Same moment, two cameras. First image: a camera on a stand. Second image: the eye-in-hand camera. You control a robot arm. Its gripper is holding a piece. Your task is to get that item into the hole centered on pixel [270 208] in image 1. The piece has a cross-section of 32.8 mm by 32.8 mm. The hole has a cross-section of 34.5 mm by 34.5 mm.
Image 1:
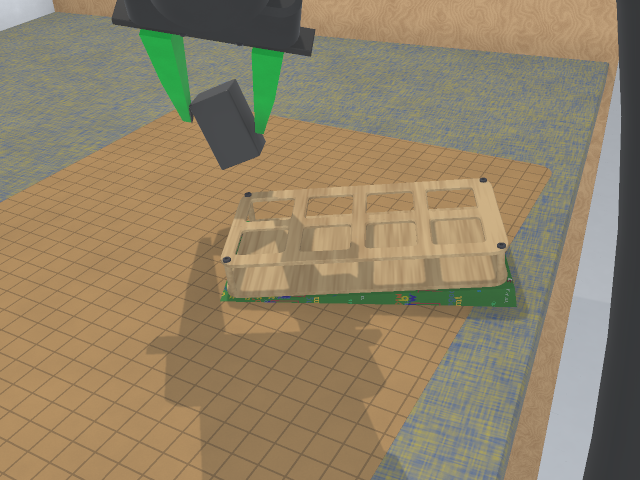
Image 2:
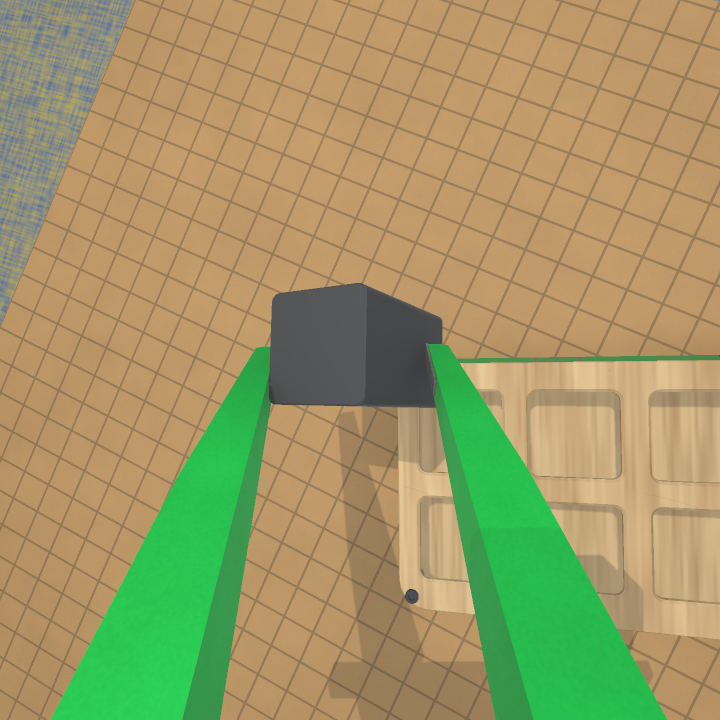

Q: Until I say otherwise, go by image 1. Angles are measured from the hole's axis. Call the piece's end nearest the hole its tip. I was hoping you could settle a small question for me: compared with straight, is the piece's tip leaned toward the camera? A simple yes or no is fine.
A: Yes

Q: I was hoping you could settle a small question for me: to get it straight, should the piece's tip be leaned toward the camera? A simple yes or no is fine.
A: No

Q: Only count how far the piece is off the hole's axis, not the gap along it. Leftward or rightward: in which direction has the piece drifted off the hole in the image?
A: Leftward

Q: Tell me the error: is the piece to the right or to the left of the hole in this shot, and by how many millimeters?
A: To the left, 13 millimeters

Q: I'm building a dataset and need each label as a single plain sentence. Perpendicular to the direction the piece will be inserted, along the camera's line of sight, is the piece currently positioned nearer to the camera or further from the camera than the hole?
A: It is positioned further from the camera.

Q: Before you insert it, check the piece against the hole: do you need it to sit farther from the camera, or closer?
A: Closer

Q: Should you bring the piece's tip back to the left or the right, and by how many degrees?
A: The left, 16°
